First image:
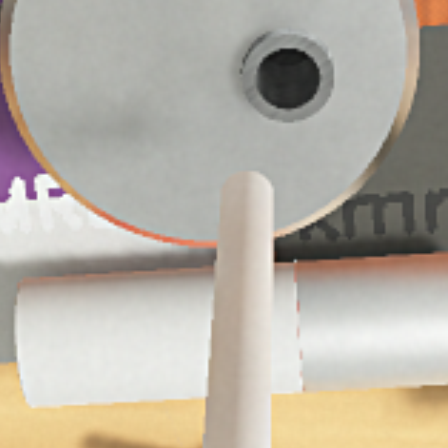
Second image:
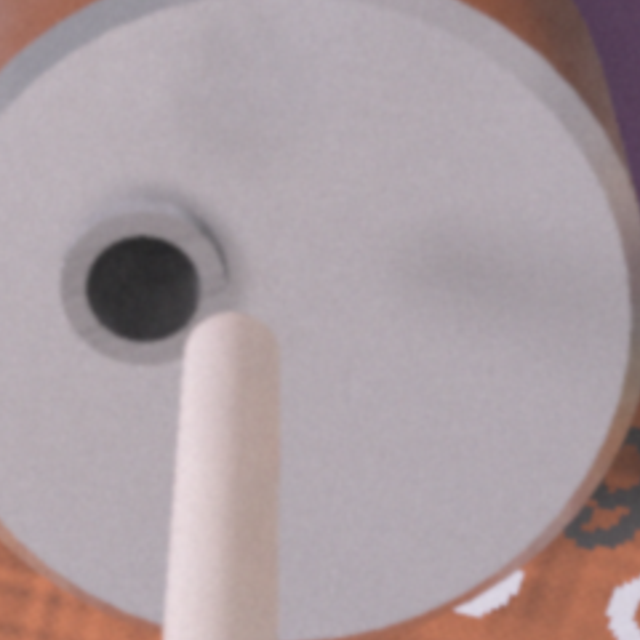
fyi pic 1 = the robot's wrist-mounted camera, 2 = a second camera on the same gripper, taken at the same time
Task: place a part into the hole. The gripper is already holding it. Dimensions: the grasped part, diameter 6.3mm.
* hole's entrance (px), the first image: (288, 78)
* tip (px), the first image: (247, 194)
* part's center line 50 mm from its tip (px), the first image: (238, 412)
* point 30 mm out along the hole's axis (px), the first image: (289, 171)
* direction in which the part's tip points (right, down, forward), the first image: [0.04, -0.50, 0.87]
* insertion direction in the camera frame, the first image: [0.04, -0.50, 0.87]
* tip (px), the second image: (232, 356)
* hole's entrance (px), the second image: (143, 289)
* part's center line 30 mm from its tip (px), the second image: (223, 573)
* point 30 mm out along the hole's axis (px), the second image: (123, 473)
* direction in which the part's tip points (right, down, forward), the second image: [0.04, -0.50, 0.87]
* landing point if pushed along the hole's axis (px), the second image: (238, 230)
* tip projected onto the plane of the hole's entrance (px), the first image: (249, 126)
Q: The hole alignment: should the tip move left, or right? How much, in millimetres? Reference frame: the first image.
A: right, 4.9 mm
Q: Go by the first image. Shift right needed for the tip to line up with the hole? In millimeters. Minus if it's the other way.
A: 4.9
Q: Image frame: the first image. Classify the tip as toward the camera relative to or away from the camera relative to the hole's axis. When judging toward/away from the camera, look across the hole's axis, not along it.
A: away
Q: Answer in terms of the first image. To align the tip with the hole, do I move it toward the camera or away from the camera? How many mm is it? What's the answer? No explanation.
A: toward, 6.7 mm
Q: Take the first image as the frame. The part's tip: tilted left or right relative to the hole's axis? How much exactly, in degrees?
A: 0°
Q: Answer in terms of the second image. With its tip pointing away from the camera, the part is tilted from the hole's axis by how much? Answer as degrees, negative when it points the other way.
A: 0
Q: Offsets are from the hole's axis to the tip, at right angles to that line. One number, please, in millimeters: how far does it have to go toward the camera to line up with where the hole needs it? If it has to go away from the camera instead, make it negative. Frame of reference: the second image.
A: -5.1 mm
